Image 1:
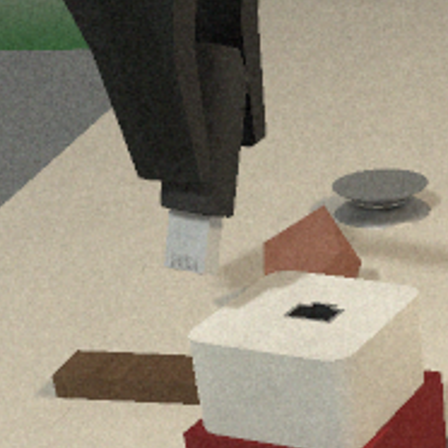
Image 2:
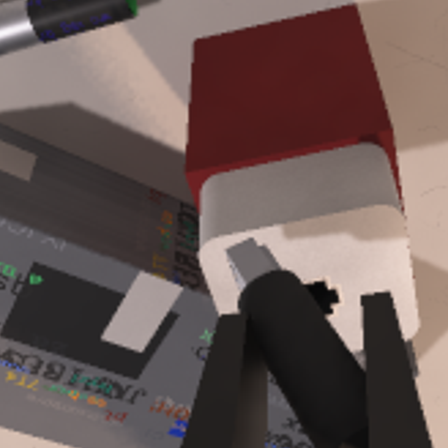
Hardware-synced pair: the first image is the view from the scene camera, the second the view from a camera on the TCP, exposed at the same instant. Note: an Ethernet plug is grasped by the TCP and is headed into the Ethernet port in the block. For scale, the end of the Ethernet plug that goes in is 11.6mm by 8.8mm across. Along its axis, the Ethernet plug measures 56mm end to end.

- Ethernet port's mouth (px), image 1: (313, 313)
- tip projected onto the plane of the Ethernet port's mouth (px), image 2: (243, 224)
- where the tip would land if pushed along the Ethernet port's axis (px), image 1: (198, 318)
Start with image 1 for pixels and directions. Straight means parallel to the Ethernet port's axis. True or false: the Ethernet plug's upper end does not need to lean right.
true
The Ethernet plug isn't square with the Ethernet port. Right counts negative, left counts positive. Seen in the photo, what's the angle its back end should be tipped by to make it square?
14°
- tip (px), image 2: (244, 261)
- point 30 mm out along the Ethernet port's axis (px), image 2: (327, 389)
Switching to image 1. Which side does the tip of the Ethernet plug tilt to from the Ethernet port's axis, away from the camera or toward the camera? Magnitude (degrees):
toward, 15°
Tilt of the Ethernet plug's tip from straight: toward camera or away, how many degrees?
Toward, 15°
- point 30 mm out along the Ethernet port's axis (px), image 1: (300, 203)
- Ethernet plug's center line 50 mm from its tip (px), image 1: (210, 70)
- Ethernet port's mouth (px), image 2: (316, 299)
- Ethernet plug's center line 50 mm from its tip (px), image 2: (348, 424)
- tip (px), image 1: (190, 270)
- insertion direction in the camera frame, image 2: [-0.06, -0.68, 0.73]
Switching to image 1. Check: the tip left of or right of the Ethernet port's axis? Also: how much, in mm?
left, 29.5 mm
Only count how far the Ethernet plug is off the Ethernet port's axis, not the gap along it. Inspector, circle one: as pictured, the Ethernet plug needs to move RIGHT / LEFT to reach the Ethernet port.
Right
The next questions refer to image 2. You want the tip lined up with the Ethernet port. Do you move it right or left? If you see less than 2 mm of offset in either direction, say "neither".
right
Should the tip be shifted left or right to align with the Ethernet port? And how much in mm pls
right, 16.1 mm
